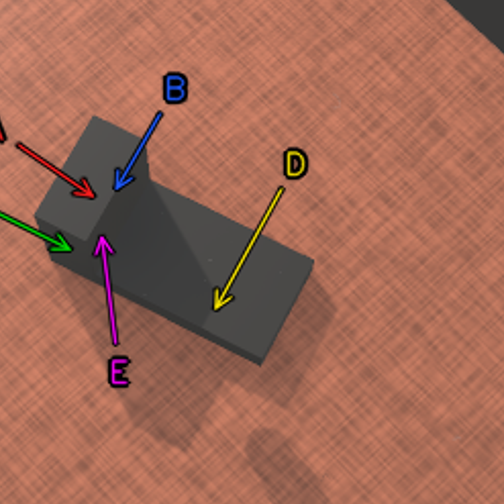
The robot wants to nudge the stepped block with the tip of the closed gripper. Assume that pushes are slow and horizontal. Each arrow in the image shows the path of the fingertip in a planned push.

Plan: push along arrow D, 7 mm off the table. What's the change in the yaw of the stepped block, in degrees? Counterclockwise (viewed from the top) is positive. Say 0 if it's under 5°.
-41
